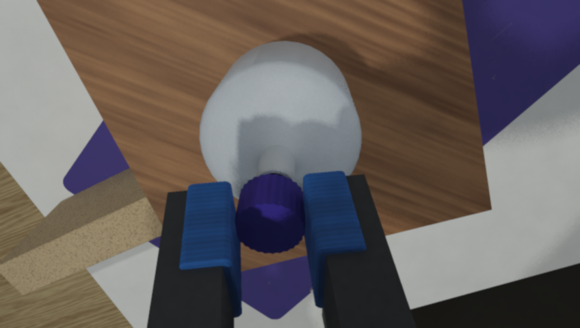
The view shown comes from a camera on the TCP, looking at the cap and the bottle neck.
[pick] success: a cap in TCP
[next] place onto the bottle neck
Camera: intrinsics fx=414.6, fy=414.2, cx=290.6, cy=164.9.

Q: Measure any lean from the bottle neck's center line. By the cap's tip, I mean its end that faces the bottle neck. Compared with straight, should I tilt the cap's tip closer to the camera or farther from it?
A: Farther from the camera.

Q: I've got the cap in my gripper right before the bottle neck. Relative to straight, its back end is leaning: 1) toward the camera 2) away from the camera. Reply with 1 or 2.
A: 2

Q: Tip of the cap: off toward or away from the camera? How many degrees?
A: Toward, 11°
